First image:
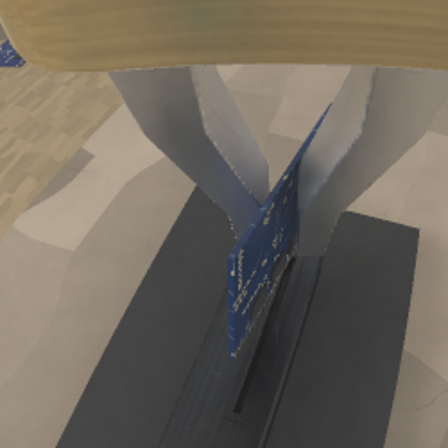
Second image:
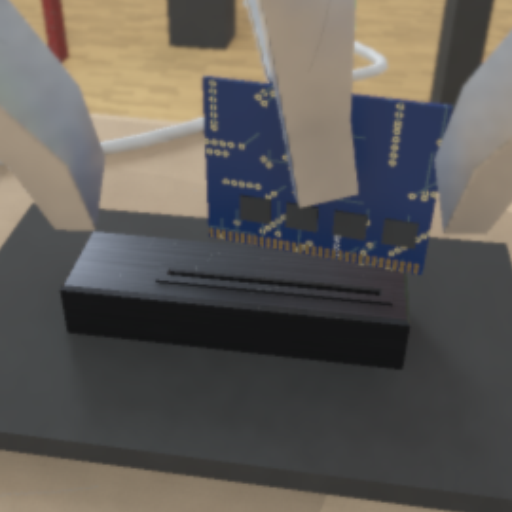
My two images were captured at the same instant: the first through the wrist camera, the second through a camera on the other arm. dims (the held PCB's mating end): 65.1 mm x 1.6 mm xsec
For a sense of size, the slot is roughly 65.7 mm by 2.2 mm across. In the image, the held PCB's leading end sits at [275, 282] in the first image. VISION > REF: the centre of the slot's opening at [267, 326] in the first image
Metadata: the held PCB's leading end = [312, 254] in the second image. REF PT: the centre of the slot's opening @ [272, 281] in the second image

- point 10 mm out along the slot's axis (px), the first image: [267, 312]
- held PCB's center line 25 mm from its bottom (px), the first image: [281, 237]
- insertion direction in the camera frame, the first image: [0.00, 0.63, 0.78]
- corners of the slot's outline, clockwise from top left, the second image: [172, 269], [378, 289], [378, 294], [170, 274]
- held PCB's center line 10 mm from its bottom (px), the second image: [313, 228]
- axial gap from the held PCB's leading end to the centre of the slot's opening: 11 mm
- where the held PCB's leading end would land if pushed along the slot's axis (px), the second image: [310, 283]
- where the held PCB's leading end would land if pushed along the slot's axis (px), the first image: [274, 299]
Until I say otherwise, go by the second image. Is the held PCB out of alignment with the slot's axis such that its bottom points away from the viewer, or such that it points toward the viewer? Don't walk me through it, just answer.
away
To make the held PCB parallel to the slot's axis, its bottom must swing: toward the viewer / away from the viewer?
toward
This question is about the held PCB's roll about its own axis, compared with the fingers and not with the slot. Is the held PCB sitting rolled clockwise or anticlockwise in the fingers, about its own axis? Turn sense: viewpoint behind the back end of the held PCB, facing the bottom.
clockwise
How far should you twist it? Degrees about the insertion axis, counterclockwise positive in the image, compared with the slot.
+8
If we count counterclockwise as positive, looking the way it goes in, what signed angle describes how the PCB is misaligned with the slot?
-8°
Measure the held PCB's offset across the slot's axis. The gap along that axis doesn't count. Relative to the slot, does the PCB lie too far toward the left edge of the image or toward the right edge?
It lies too far toward the right edge.
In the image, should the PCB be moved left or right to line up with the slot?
Left
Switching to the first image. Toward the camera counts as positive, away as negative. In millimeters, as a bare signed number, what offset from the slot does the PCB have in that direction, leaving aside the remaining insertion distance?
-11
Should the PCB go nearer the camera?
Yes
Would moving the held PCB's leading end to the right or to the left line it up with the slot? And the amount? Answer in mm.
left, 2 mm
